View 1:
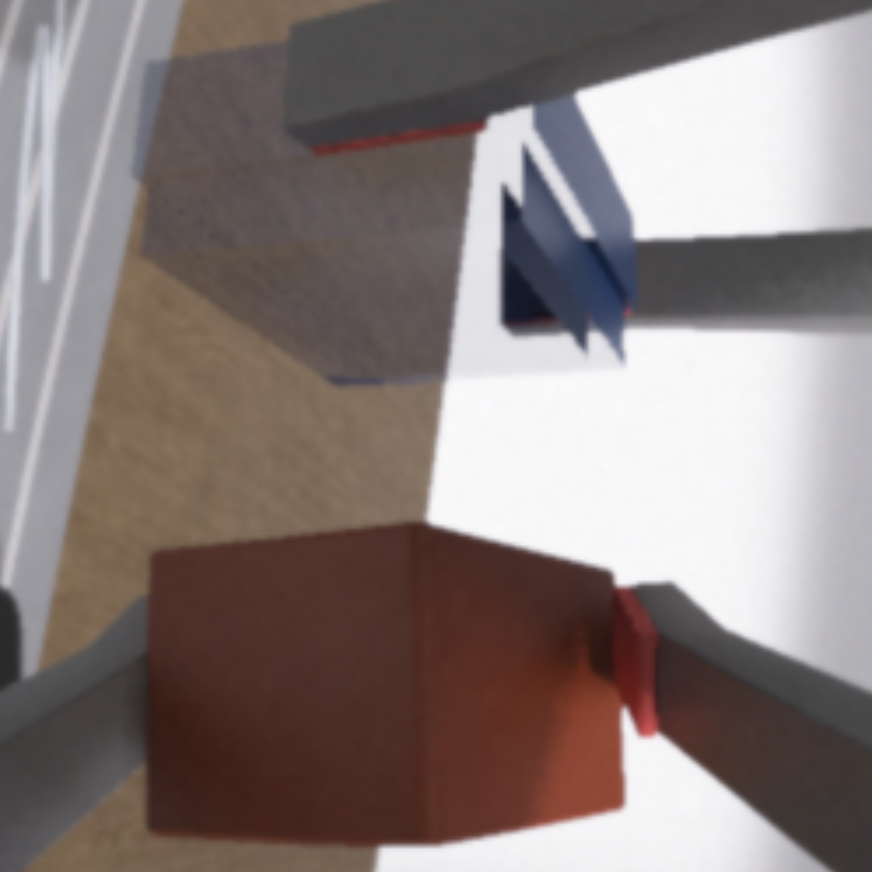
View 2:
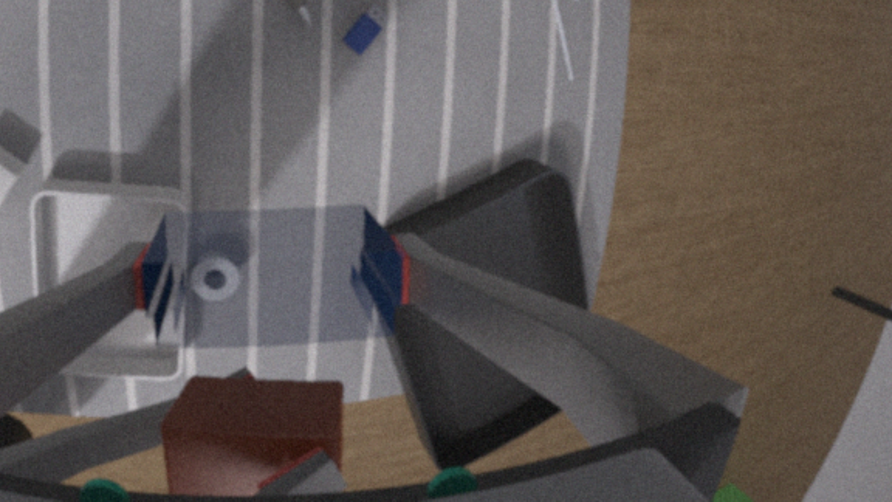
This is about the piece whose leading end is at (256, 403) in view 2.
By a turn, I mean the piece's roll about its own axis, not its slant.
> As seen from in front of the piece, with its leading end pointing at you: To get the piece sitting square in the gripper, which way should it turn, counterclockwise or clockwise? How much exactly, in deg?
Counterclockwise, 30 deg
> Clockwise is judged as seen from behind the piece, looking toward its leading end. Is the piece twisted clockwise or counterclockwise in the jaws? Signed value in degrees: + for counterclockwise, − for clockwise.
30
